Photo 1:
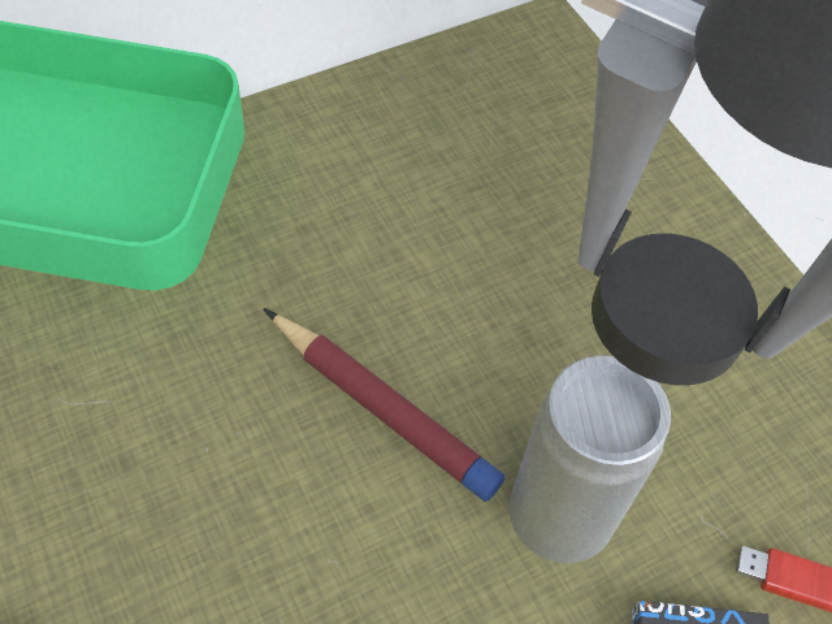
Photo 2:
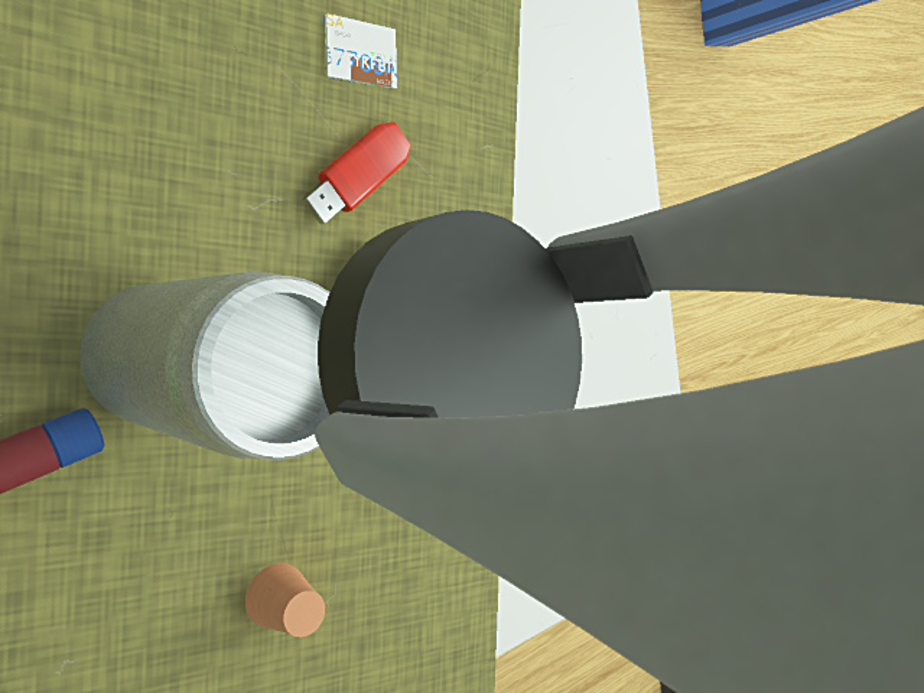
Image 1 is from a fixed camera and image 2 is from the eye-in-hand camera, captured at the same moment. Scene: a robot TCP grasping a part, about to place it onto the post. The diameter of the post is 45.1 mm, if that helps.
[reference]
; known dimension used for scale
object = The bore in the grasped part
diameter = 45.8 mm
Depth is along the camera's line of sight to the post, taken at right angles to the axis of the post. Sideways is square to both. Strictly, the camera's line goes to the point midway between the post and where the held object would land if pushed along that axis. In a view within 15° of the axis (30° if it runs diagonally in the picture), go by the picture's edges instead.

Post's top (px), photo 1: (610, 407)
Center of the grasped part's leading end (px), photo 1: (667, 318)
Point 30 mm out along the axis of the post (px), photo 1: (629, 367)
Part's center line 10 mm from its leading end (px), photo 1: (676, 301)
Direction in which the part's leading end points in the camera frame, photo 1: [-0.08, 0.56, 0.82]
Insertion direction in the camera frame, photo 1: [-0.05, 0.54, 0.84]
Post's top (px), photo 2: (285, 368)
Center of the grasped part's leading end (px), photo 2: (437, 354)
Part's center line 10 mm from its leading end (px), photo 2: (470, 353)
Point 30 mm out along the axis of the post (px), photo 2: (346, 374)
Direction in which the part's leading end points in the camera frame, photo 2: [-0.60, 0.02, 0.80]
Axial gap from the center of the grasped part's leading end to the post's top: 60.5 mm
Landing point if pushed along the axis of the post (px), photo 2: (293, 346)
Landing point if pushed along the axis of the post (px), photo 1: (625, 405)
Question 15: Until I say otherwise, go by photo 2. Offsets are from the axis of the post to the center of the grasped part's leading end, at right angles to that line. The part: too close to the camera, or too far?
Too far
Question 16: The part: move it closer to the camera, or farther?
Closer
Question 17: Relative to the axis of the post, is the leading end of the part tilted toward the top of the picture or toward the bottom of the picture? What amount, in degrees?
2° down
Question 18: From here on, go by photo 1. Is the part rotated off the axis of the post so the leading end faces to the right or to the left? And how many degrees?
1° left
